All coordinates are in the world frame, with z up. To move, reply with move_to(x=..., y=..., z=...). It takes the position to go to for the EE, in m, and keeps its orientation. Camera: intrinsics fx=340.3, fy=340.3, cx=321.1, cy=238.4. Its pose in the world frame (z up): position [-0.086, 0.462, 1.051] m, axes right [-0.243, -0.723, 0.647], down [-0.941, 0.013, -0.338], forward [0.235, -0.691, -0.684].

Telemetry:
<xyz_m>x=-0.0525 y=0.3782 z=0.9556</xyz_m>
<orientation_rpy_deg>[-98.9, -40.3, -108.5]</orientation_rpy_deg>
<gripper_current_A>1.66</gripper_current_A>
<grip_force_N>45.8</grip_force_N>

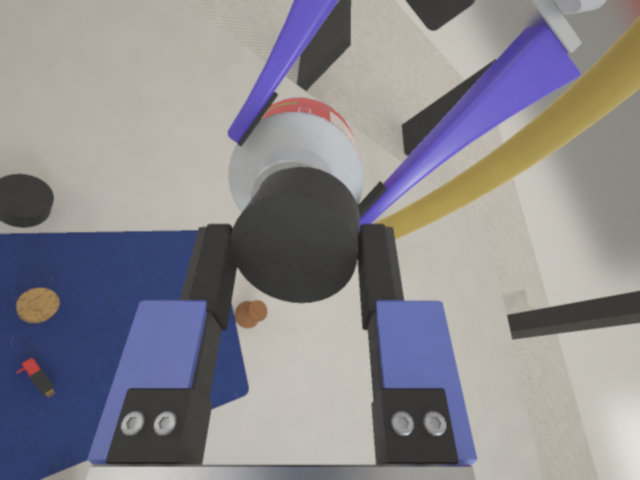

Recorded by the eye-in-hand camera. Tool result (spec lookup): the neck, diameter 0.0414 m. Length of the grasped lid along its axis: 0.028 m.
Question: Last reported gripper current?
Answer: 1.66 A

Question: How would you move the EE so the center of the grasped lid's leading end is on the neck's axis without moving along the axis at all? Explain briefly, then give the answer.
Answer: Now at x=-0.0525 y=0.3782 z=0.9556
Move by x=0.0017 y=0.0048 z=-0.0042
x: -0.0525 + 0.0017 = -0.0508
y: 0.3782 + 0.0048 = 0.3830
z: 0.9556 - 0.0042 = 0.9514
So: move_to(x=-0.0508, y=0.3830, z=0.9514)
